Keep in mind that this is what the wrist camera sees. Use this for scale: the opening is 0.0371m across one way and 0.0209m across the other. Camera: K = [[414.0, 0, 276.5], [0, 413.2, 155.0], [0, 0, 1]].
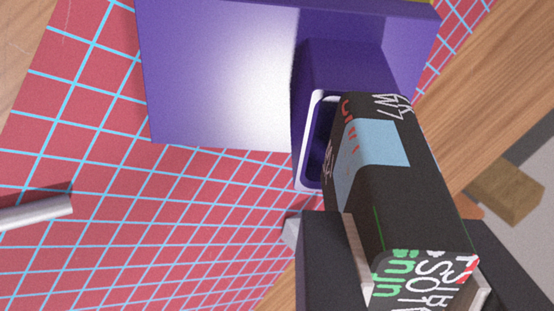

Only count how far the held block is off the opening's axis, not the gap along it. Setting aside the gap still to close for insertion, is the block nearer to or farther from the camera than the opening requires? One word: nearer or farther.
nearer
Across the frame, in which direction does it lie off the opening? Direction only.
right
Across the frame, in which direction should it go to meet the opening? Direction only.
left
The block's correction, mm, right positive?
-6 mm
